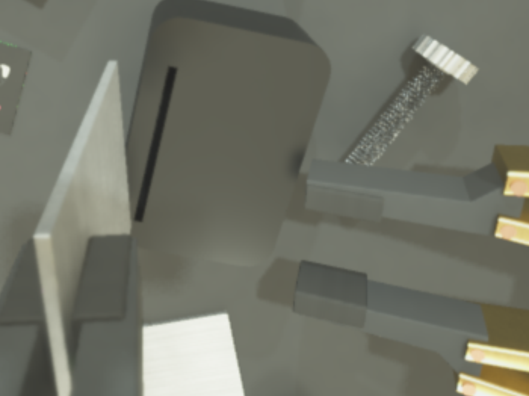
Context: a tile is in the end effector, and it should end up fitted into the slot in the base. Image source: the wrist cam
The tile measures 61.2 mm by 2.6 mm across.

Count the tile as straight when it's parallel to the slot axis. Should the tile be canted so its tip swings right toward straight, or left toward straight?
Left
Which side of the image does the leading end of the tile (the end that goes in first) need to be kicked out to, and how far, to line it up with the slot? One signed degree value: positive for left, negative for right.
2°
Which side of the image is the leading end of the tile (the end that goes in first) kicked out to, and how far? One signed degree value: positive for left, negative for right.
-2°
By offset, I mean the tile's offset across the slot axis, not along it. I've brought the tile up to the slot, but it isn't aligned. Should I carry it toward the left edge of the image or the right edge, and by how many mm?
The right edge, 11.7 mm
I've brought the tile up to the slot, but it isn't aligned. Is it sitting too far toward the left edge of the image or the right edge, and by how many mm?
The left edge, 11.7 mm
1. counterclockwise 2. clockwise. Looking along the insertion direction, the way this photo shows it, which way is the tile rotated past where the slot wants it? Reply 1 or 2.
1
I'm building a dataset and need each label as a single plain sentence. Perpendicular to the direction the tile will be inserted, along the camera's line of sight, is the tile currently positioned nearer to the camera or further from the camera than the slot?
It is positioned nearer to the camera.
